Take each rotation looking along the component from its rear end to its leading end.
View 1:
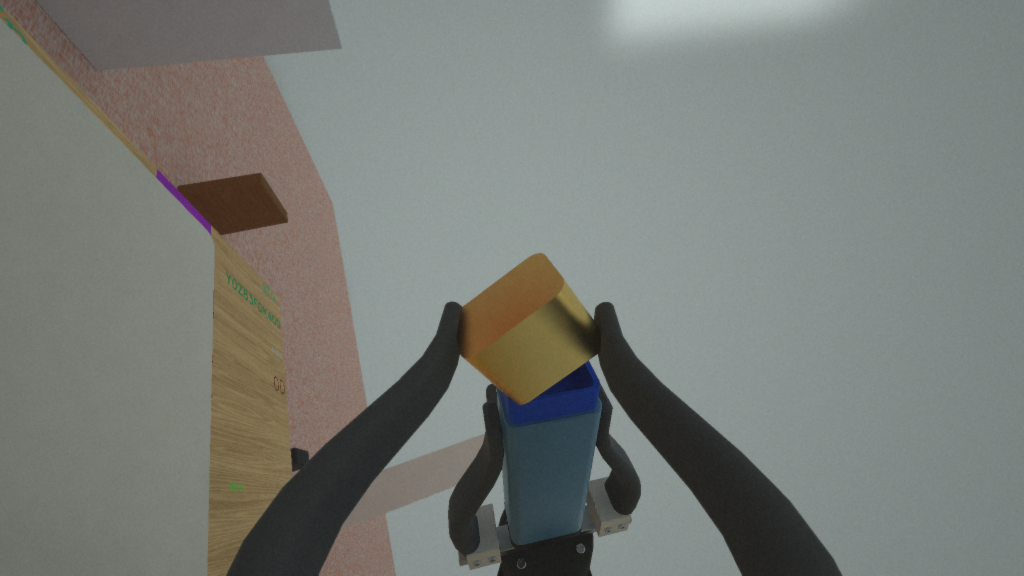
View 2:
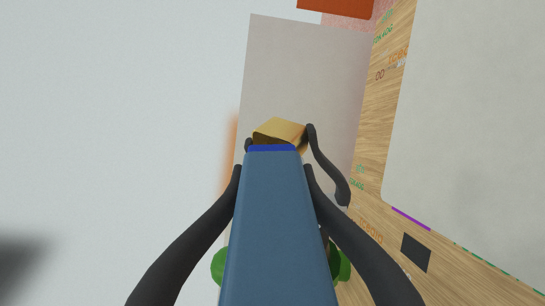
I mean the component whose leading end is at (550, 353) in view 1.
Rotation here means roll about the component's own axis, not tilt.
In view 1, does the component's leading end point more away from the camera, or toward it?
Away
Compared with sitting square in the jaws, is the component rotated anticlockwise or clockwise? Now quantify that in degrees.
19.8° anticlockwise
